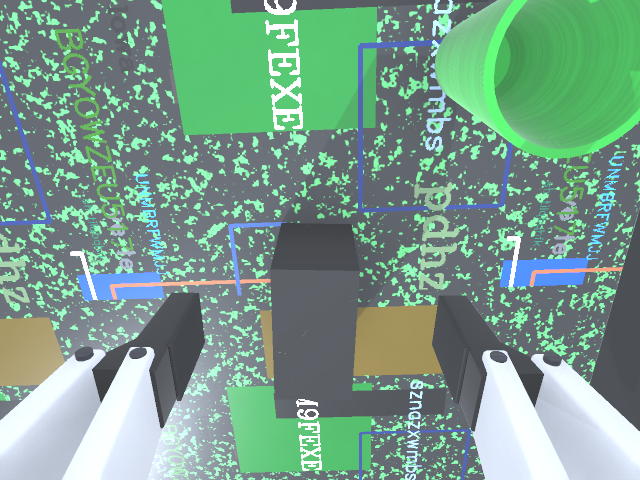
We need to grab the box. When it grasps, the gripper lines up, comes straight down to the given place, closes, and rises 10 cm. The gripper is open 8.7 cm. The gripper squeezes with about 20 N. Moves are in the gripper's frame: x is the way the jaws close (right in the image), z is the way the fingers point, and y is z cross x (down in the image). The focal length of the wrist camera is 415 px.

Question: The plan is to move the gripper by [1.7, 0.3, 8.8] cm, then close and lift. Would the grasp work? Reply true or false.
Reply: false

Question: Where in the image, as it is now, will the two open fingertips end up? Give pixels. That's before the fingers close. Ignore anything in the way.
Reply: [273, 233] and [425, 235]

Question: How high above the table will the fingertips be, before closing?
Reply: 3.8 cm
